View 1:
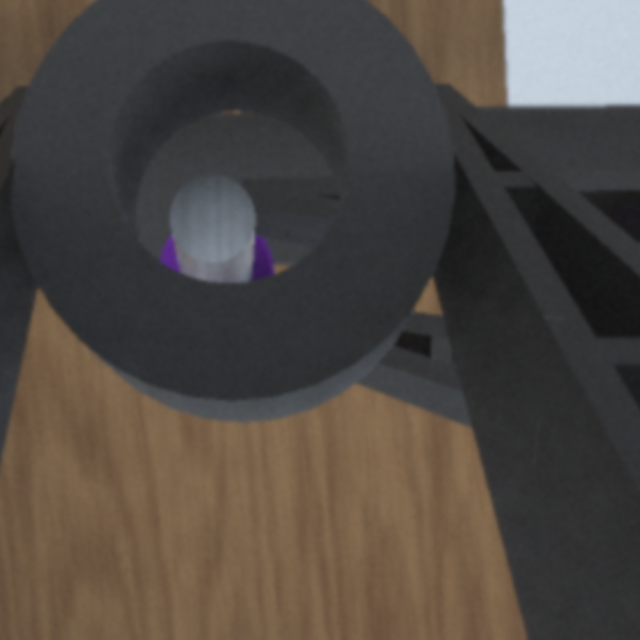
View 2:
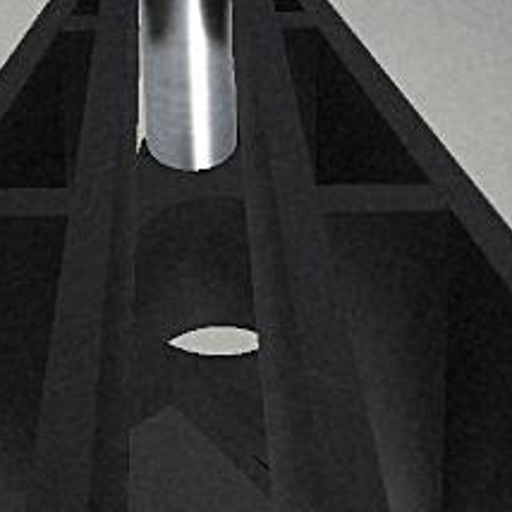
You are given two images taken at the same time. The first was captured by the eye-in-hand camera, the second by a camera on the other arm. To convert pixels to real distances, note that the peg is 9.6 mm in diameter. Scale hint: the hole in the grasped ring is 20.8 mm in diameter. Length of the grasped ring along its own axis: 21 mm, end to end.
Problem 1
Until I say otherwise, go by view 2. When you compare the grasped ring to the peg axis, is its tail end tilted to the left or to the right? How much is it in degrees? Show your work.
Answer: Leading end at (218, 269)
20 mm back along its center line: (222, 402)
If it were straight, that would be at (222, 408)
The difference has a component of 0.5 px to the right
At about 8.86 px/mm, that's 0.5 / 8.86 = 0.1 mm
Its tail end leans asin(0.1 / 20) = 0° that way
Final answer: 0 deg
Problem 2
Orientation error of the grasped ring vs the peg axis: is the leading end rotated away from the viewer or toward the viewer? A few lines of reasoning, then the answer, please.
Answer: Leading end at (218, 269)
20 mm back along its center line: (222, 402)
If it were straight, that would be at (222, 408)
The difference has a component of 6.7 px away from the viewer
At about 7.92 px/mm, that's 6.7 / 7.92 = 0.8 mm
Its tail end leans asin(0.8 / 20) = 2° that way, so its leading end points toward the viewer
Final answer: toward
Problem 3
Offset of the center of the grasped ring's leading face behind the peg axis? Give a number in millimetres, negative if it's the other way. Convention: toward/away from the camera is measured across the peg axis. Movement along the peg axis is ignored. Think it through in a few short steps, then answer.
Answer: View 2: leading end at (218, 269), peg at (191, 137)
View 1: leading end at (238, 211), peg at (212, 217)
Let g be the gap along the axis, d the offset away from view 2's camera, and s the offset to the right in view 2
s ≈ 2.3 mm
In view 2 it looks 13.3 mm out along the axis: 0.77 g - 0.64 d + 0.01 s = 13.3
In view 1 it looks 2.6 mm across the axis (right is positive): -0.98 d - 0.2 s = 2.6
Solving: g = 14.6 mm, d = -3.1 mm
Final answer: -3.1
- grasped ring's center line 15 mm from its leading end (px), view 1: (231, 172)
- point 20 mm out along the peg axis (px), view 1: (209, 171)
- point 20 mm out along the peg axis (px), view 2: (197, 284)
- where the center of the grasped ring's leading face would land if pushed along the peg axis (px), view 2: (214, 158)
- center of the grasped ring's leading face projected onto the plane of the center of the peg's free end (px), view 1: (237, 242)
